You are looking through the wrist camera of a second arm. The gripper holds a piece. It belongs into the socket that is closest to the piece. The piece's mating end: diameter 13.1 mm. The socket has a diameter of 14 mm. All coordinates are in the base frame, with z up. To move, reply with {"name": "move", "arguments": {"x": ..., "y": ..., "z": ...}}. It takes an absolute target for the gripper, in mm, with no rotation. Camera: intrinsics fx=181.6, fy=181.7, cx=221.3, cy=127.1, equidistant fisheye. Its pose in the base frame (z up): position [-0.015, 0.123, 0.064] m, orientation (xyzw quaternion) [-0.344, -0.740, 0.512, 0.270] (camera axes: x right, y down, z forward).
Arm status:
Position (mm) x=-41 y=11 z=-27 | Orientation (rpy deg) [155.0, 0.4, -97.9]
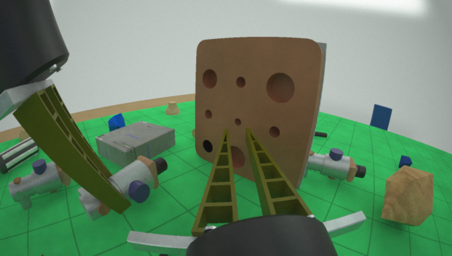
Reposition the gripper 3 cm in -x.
{"name": "move", "arguments": {"x": -71, "y": 11, "z": -27}}

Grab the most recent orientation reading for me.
[155.0, 0.4, -97.9]
